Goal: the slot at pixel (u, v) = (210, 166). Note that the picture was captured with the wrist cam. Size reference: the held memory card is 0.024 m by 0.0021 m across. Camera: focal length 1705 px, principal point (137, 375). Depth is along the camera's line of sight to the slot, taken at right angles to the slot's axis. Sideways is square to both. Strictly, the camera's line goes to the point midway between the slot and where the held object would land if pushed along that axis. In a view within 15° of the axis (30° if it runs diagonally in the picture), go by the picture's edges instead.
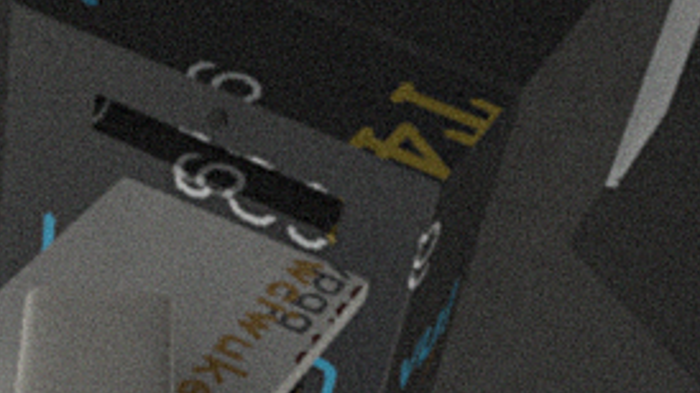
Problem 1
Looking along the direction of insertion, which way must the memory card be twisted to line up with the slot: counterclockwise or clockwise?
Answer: clockwise
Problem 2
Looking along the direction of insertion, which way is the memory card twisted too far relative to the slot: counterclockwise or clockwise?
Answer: counterclockwise
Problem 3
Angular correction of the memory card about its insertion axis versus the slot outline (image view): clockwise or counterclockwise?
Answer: clockwise
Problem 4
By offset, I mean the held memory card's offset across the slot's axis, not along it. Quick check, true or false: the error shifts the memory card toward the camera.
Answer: True
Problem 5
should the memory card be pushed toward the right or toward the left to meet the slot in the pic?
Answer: toward the left
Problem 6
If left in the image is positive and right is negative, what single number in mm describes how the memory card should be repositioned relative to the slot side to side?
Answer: +6 mm
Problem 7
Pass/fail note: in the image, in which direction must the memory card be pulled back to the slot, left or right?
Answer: Left
